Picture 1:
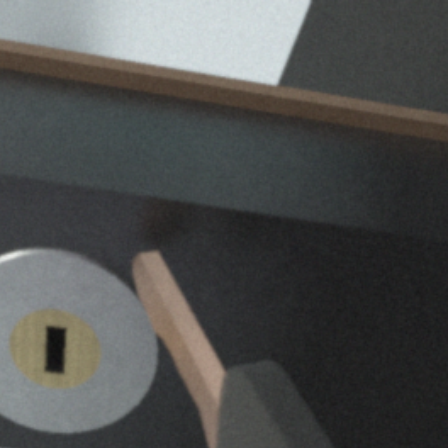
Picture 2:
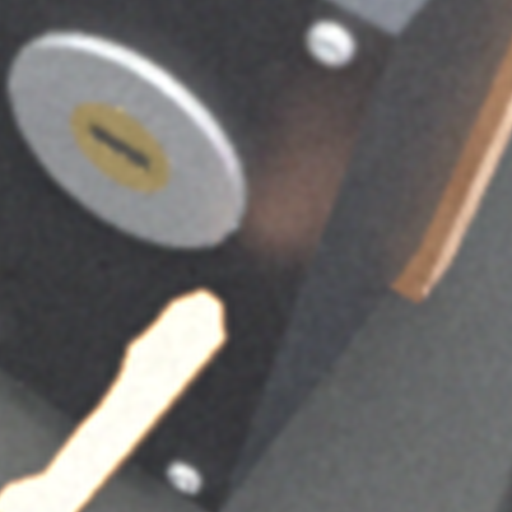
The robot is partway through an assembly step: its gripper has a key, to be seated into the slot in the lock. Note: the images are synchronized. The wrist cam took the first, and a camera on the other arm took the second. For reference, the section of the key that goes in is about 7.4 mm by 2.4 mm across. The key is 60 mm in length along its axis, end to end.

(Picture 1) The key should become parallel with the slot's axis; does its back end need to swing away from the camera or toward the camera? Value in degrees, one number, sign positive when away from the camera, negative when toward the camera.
-3

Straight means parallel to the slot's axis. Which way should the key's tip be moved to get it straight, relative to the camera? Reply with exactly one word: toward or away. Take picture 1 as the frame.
away

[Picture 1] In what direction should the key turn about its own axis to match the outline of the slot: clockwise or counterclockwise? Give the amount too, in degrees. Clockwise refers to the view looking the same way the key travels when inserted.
Clockwise, 7 deg

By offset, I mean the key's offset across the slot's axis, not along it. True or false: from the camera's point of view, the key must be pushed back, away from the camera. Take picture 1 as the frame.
True

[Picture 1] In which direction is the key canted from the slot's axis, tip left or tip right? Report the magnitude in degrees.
Left, 20 deg

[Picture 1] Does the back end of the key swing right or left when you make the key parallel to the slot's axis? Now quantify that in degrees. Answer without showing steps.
Left, 20 deg
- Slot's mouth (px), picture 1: (55, 350)
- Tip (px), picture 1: (142, 266)
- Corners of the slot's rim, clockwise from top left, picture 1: (46, 324), (66, 327), (64, 374), (44, 371)
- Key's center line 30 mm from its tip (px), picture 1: (218, 414)
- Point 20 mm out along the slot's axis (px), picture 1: (32, 430)
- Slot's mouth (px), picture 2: (119, 147)
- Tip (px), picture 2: (212, 302)
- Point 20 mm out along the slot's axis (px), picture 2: (17, 263)
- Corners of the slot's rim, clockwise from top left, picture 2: (91, 121), (151, 158), (147, 172), (88, 136)
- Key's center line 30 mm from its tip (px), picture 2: (42, 502)
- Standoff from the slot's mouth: 4.0 mm
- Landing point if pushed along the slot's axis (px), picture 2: (231, 279)
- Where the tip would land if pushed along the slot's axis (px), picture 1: (143, 253)

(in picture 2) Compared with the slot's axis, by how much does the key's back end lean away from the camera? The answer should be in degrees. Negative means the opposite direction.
20
